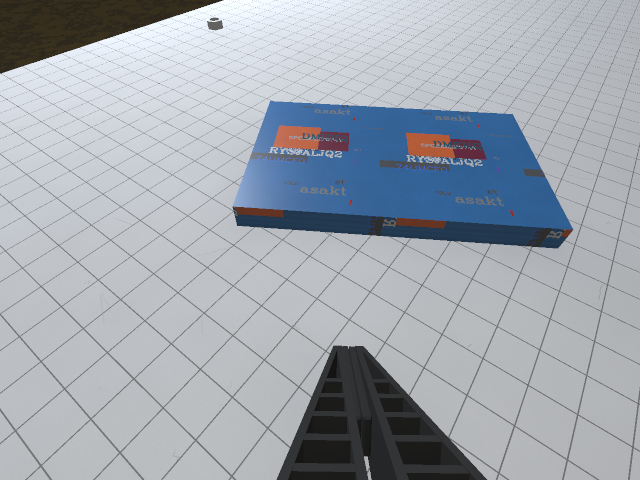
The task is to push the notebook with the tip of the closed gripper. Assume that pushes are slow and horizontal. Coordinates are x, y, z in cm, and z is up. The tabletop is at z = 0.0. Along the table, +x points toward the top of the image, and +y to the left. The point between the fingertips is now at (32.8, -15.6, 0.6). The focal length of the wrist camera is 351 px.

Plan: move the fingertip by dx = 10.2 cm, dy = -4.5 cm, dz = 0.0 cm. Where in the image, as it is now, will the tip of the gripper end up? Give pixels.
(424, 167)

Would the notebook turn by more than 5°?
Yes.
